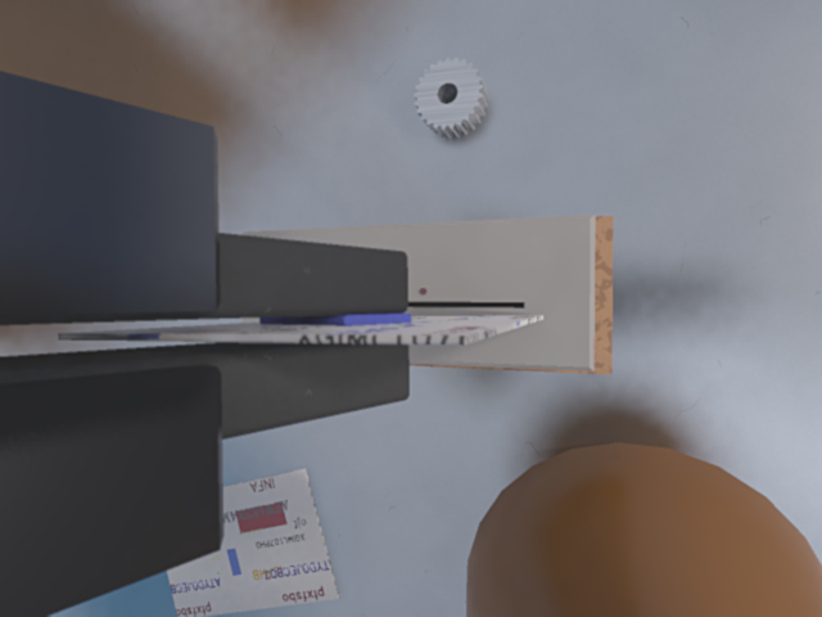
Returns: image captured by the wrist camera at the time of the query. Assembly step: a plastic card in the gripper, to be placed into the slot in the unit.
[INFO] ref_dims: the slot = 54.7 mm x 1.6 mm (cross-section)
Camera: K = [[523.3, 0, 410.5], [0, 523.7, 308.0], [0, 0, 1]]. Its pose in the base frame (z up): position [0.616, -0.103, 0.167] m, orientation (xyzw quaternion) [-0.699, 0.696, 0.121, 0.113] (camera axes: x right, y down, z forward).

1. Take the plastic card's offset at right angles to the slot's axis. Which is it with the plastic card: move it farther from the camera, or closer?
Move it farther from the camera, 5 mm.
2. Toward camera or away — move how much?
5 mm away from the camera.
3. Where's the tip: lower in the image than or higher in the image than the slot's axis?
lower
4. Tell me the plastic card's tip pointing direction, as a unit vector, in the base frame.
[0.00, 0.00, -1.00]
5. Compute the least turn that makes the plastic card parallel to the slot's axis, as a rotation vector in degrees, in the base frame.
[0, 0, 0]
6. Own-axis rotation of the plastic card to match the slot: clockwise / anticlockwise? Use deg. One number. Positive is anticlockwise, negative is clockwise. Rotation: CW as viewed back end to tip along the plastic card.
-1
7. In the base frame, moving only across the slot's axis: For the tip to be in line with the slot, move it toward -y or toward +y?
+y
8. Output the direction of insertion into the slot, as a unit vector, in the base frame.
[0.00, 0.00, -1.00]
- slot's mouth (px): [423, 304]
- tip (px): [439, 317]
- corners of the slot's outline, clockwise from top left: [336, 301], [521, 301], [521, 308], [336, 307]
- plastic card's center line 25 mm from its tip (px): [408, 320]
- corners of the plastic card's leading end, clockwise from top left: [352, 316], [537, 315], [537, 319], [352, 319]
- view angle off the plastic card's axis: 16°
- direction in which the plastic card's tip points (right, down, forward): [0.33, -0.01, 0.95]
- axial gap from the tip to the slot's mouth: 2 mm
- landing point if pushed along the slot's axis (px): [441, 317]
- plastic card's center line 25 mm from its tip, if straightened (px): [408, 320]
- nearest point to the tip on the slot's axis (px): [421, 304]
